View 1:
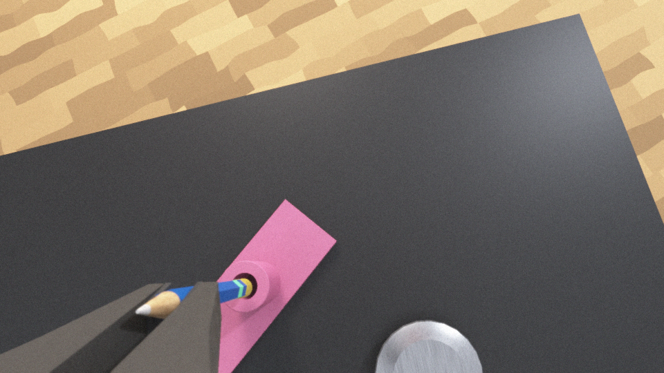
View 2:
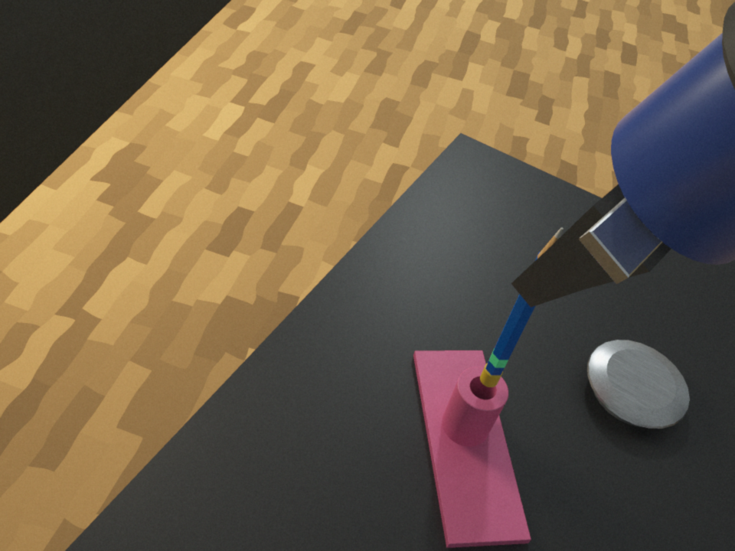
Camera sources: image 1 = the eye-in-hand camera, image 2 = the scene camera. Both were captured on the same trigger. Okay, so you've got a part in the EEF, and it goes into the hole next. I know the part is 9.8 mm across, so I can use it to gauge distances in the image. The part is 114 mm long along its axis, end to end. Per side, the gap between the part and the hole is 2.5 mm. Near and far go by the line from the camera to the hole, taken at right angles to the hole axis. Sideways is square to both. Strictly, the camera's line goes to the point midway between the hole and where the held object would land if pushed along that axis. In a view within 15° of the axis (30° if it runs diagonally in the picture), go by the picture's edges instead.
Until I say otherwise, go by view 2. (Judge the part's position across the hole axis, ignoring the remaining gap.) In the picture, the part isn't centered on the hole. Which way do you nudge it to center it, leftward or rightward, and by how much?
Leftward, 1 mm
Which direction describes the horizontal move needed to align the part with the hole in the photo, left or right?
Left
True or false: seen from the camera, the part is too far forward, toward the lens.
False
